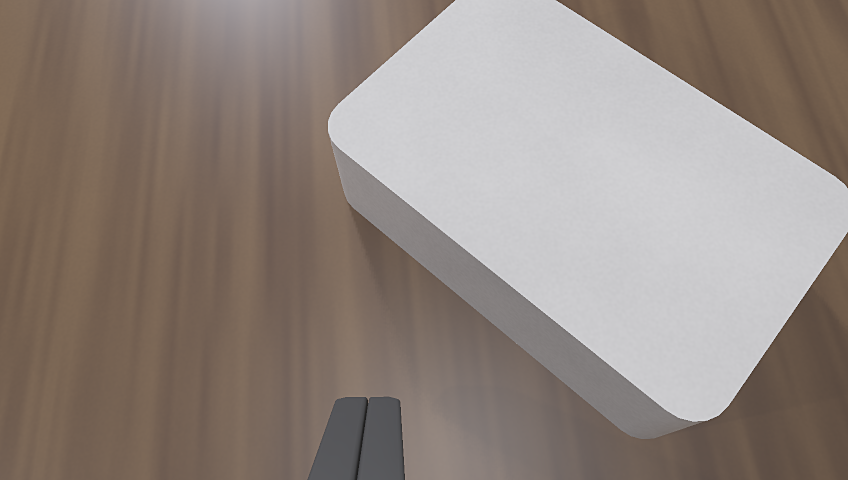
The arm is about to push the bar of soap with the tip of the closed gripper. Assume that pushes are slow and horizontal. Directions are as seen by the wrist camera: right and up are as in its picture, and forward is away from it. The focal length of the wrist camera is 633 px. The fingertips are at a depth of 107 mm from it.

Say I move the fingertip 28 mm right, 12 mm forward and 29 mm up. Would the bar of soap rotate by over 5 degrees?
No.

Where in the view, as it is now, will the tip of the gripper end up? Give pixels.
(525, 234)
